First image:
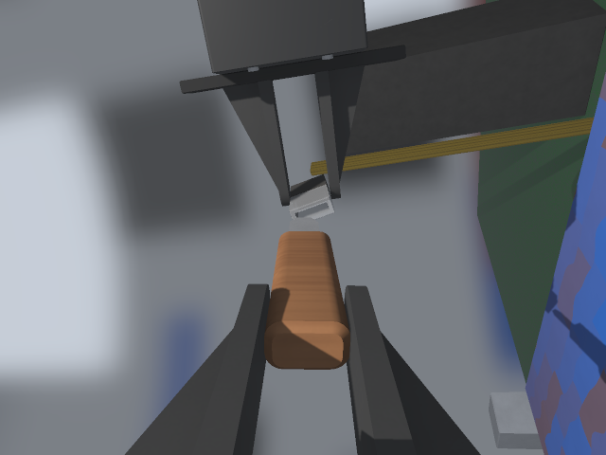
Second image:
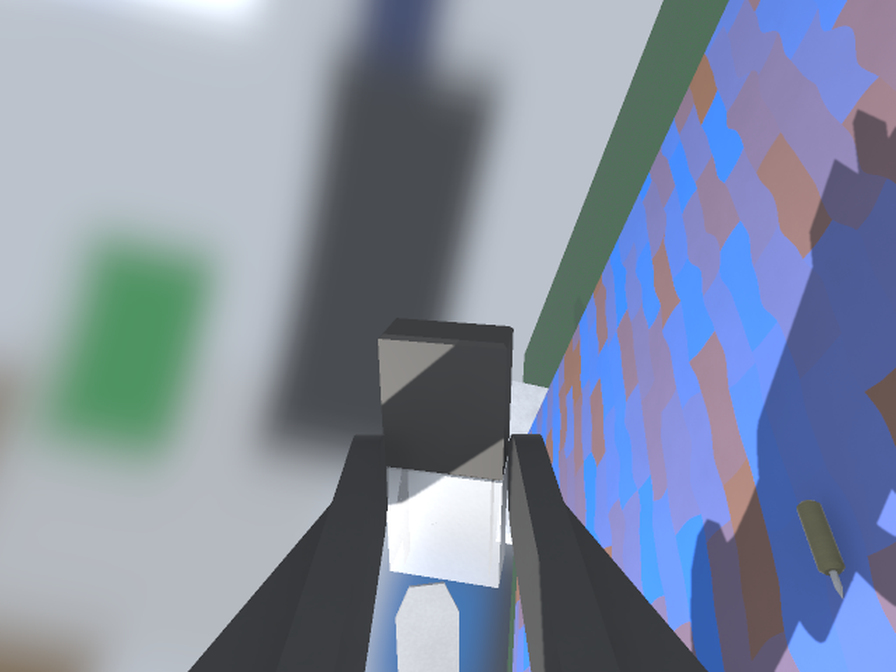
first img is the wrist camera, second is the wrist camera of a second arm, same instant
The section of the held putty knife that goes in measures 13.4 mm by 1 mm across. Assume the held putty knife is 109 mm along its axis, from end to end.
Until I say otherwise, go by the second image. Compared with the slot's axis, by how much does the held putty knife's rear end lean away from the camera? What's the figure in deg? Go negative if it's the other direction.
-3
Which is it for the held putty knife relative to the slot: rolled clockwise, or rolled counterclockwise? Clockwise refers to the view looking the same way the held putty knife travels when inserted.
Clockwise
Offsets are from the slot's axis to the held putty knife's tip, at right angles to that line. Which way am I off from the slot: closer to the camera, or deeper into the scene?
Deeper into the scene.
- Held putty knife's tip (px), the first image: (303, 218)
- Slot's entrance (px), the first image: (312, 211)
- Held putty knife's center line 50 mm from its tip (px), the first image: (304, 255)
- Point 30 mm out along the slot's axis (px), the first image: (314, 233)
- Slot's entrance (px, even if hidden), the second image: (448, 564)
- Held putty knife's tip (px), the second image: (426, 584)
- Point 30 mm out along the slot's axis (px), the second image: (448, 670)
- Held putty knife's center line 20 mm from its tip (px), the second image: (428, 658)
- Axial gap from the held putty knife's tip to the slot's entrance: 5.9 mm
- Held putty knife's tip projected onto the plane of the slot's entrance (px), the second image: (426, 561)
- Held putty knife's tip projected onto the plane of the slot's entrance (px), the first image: (303, 214)
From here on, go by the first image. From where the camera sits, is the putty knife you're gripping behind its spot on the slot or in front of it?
Behind
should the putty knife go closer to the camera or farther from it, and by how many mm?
closer to the camera, 1.0 mm
